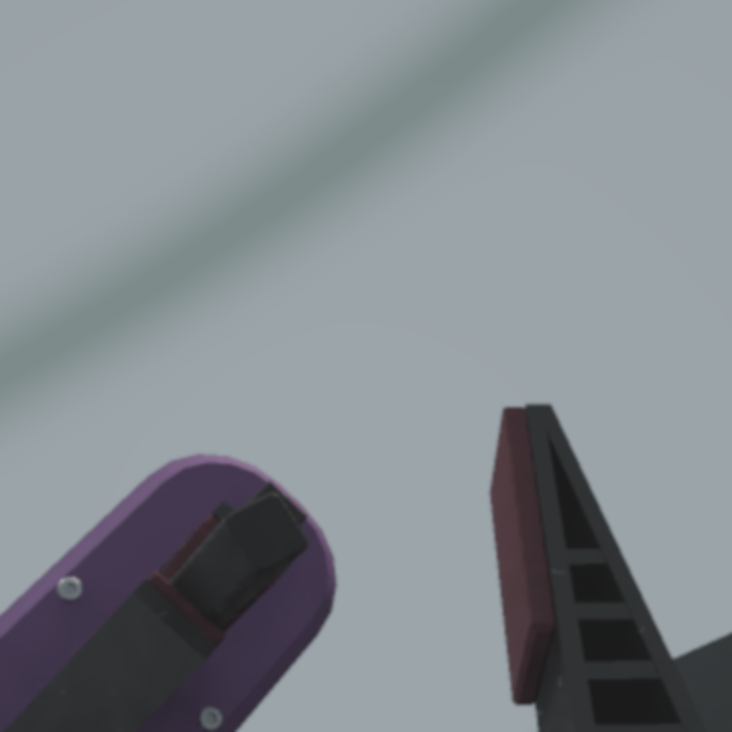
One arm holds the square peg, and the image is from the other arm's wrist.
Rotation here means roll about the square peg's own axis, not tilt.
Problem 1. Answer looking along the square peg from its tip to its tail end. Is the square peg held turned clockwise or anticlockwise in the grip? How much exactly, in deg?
clockwise, 17°
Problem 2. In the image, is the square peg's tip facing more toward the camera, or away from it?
toward
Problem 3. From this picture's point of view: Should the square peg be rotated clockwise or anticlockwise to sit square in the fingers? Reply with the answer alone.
anticlockwise
